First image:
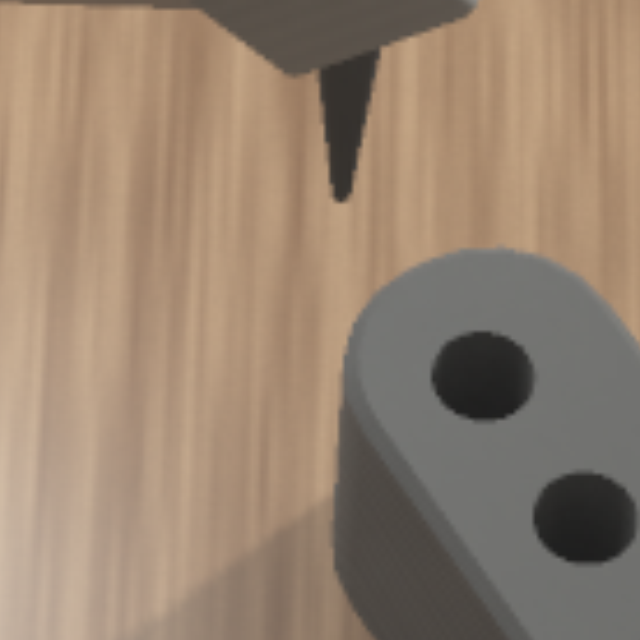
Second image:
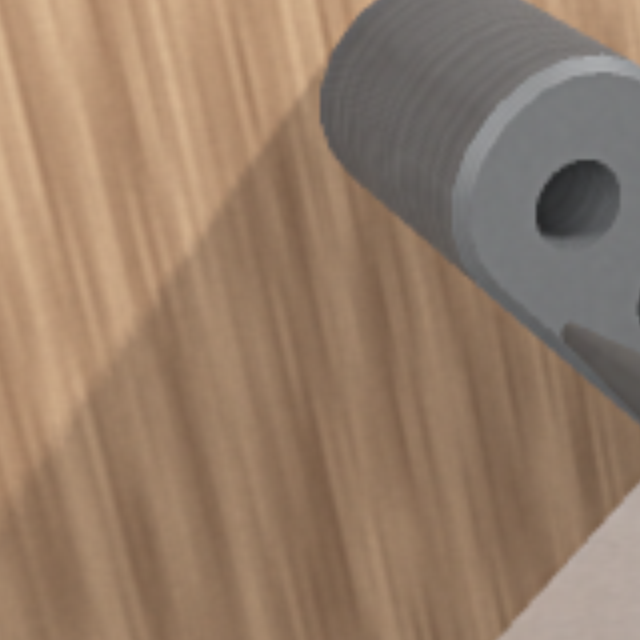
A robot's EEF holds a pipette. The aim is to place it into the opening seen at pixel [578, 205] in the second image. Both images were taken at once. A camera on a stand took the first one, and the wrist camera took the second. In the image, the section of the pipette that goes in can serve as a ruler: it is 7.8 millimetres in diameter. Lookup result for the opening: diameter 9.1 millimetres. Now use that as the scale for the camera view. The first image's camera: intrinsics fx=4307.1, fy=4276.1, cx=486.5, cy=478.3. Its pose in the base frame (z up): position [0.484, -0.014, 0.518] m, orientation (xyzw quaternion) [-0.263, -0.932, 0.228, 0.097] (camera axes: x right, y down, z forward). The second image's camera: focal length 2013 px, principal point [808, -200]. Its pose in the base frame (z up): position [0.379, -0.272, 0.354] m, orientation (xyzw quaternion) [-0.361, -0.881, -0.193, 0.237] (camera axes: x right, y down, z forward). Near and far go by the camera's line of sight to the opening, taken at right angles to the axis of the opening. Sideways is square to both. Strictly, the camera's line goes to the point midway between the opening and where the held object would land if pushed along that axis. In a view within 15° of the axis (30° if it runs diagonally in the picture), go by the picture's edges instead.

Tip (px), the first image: [341, 194]
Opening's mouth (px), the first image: [483, 376]
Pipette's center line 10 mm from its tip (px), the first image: [344, 120]
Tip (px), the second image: [569, 331]
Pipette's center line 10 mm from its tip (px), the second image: [627, 372]
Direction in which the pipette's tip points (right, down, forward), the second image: [-0.54, -0.09, 0.84]
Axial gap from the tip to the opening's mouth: 24 mm
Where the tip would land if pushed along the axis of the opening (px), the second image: [446, 229]
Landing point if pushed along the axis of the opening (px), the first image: [332, 342]
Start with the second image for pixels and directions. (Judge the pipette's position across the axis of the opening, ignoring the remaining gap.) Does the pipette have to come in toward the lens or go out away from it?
out
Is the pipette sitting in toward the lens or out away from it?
in
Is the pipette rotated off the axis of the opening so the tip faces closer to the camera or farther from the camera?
Farther
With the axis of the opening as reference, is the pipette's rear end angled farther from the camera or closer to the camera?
Closer
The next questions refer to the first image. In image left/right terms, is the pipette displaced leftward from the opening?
Yes
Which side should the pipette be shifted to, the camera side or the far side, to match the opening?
The camera side, 2 mm.
